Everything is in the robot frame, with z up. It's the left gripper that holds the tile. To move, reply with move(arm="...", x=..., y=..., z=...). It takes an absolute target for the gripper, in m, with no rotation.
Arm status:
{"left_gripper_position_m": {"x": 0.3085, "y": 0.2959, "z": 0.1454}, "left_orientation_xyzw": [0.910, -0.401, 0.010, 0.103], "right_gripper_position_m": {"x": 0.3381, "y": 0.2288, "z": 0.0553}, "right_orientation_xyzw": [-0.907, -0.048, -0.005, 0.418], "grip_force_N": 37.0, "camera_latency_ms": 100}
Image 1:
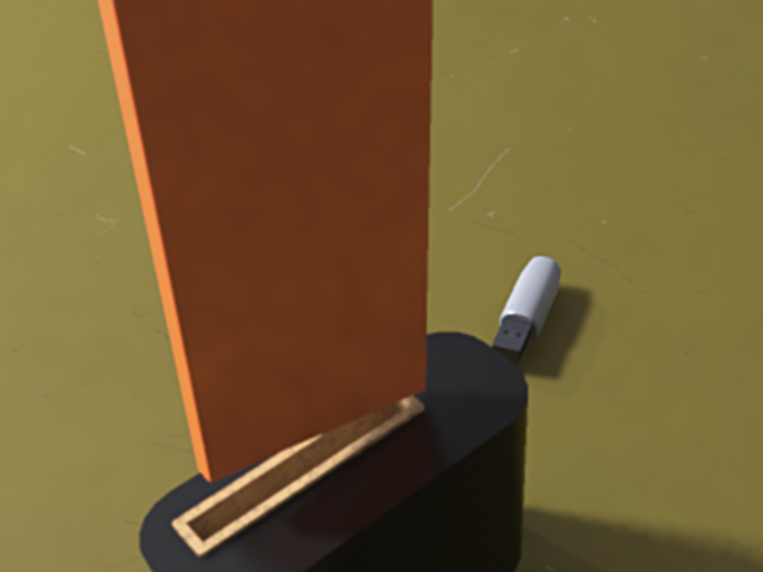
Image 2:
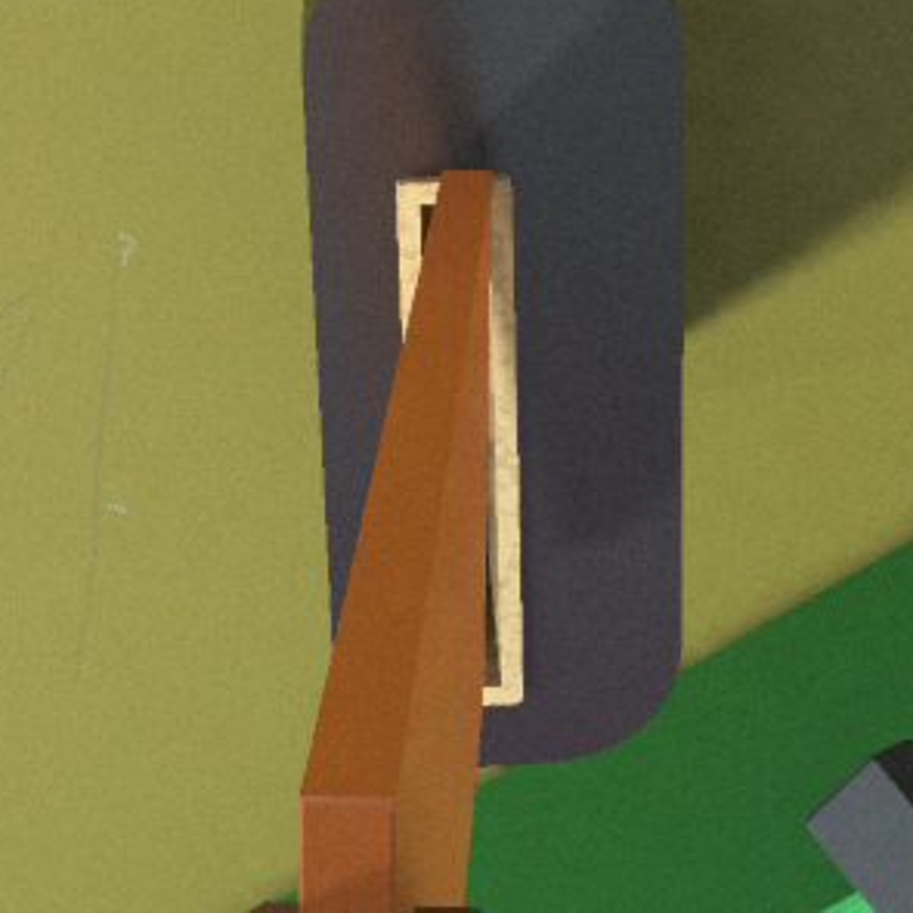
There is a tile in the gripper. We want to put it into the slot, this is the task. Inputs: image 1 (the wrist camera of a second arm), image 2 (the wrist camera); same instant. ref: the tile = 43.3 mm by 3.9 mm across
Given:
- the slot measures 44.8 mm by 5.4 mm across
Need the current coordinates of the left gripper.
{"x": 0.3085, "y": 0.2959, "z": 0.1454}

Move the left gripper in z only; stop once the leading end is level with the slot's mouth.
move(arm="left", x=0.3085, y=0.2959, z=0.1401)

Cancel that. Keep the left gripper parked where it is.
move(arm="left", x=0.3085, y=0.2959, z=0.1454)
